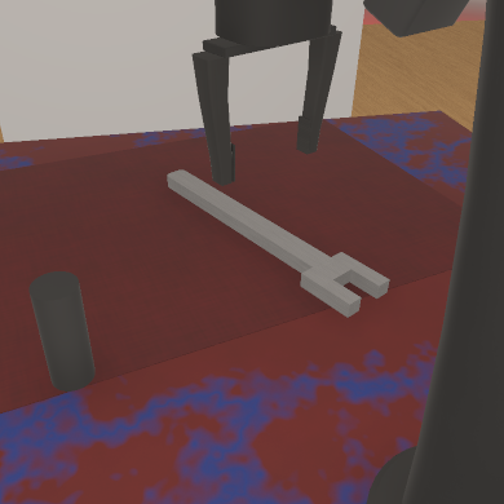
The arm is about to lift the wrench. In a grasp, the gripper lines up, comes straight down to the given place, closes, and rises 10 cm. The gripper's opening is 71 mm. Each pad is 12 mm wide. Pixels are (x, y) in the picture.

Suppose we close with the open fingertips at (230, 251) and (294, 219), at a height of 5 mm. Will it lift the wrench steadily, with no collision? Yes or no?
Yes
